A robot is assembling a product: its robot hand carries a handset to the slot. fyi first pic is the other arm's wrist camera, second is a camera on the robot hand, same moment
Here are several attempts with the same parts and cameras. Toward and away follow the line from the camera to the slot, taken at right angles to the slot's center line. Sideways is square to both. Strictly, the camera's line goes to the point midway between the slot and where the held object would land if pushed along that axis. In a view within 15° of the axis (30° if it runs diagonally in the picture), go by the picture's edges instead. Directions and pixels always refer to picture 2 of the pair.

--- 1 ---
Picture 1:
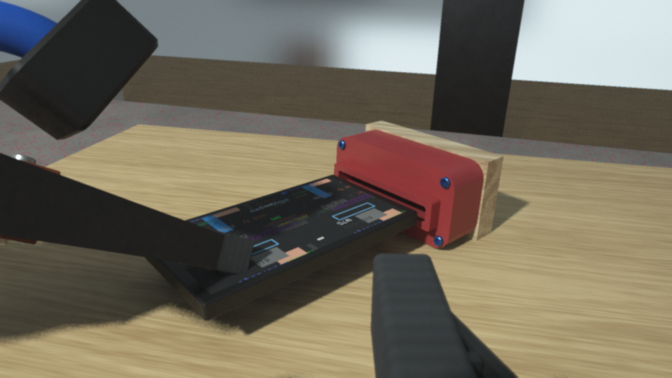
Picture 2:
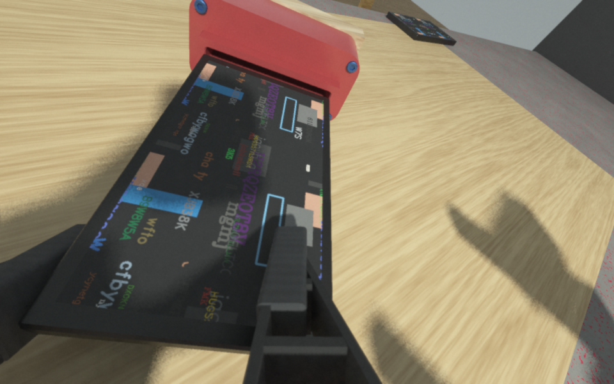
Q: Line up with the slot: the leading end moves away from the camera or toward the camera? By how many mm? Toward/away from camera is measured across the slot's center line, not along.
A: 0.3 mm toward

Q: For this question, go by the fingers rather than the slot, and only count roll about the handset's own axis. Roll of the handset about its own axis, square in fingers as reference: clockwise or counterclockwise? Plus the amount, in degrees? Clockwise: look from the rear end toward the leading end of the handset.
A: 19 degrees clockwise

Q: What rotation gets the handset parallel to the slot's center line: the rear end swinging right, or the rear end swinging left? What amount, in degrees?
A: 0 degrees
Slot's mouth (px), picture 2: (270, 78)
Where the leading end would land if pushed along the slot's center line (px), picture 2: (269, 79)
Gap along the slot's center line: 4.5 mm

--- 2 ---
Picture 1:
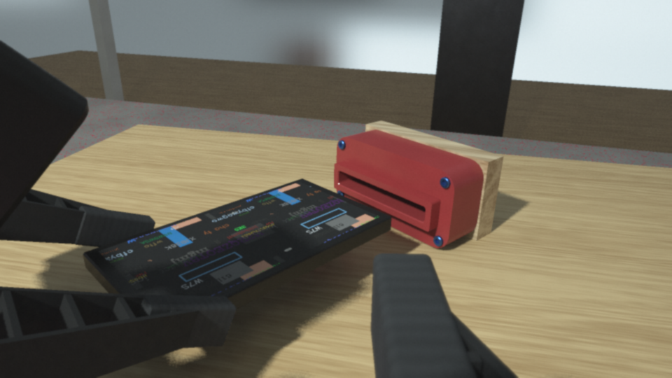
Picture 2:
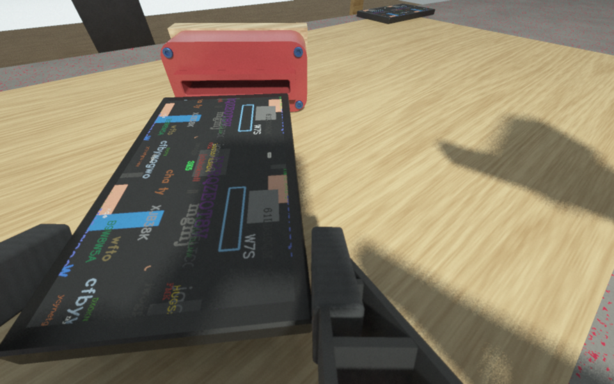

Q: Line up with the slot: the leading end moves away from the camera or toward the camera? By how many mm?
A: 2.5 mm away

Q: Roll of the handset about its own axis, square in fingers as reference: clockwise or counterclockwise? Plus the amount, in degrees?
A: 0 degrees

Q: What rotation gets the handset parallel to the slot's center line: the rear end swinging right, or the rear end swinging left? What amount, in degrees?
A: 3 degrees left
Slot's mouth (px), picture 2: (236, 87)
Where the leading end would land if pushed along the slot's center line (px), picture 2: (235, 82)
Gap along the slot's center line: 25.6 mm

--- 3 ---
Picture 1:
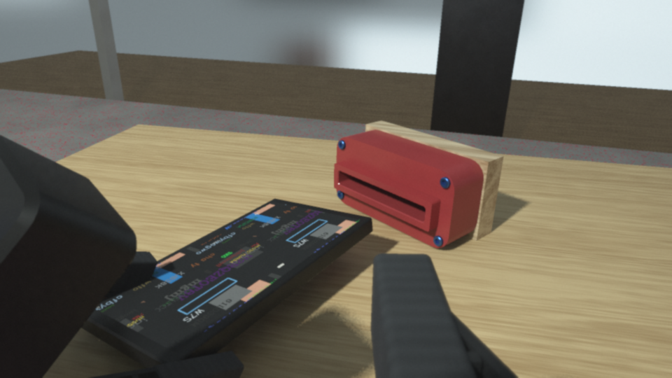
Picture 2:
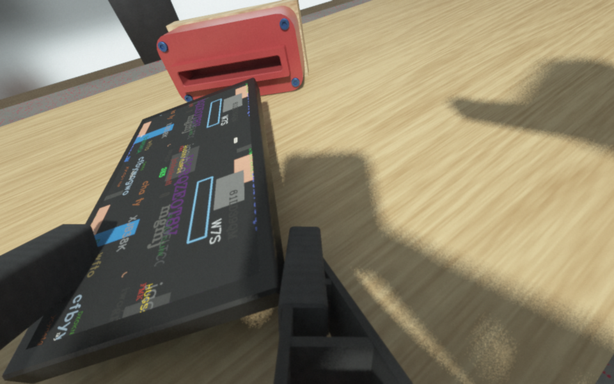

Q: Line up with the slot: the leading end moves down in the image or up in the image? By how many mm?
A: 5.6 mm up

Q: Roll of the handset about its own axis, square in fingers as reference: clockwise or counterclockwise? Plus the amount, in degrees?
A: 16 degrees counterclockwise

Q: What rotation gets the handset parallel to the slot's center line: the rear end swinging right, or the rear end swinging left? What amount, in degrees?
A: 13 degrees left
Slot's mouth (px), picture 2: (229, 71)
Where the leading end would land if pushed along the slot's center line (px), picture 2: (218, 80)
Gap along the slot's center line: 33.9 mm

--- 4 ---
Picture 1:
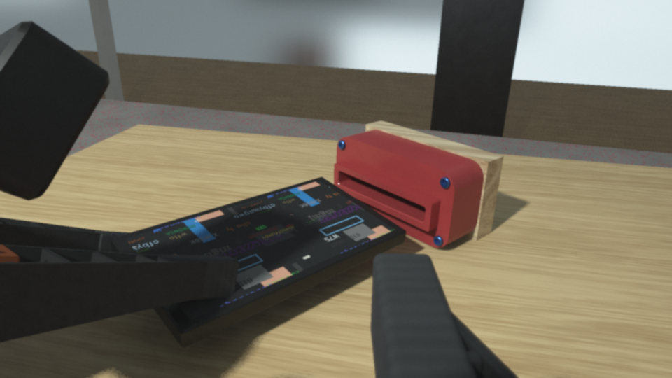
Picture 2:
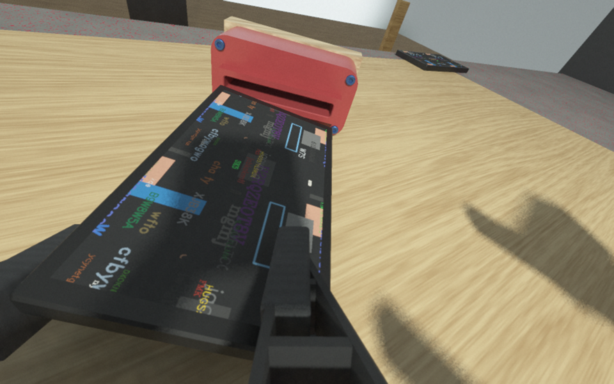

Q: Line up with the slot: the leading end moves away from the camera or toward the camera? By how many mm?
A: 1.7 mm toward

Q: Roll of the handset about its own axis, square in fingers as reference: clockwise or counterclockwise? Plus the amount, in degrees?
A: 20 degrees clockwise

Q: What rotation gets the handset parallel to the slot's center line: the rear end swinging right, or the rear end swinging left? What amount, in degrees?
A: 1 degree left
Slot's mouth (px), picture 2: (278, 97)
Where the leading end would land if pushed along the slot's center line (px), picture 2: (281, 102)
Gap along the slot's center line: 15.3 mm

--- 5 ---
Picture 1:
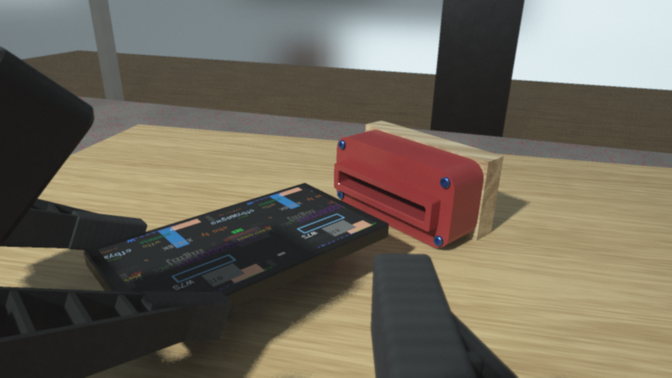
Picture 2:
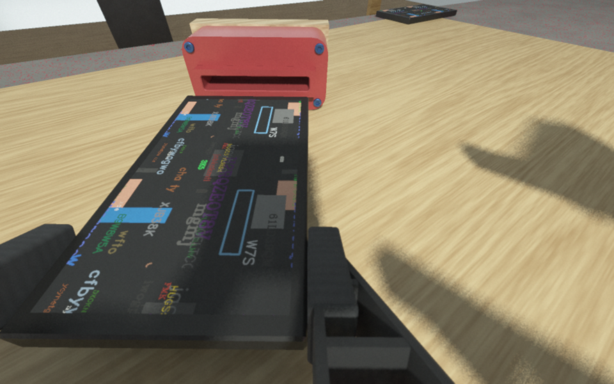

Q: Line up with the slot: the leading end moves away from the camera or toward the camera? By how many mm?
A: 0.0 mm

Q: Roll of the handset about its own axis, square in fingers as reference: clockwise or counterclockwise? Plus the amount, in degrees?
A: 0 degrees

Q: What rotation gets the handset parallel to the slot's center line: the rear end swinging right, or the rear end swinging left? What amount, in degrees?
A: 0 degrees
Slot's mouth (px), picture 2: (255, 83)
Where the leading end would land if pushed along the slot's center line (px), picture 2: (255, 83)
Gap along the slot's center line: 25.6 mm
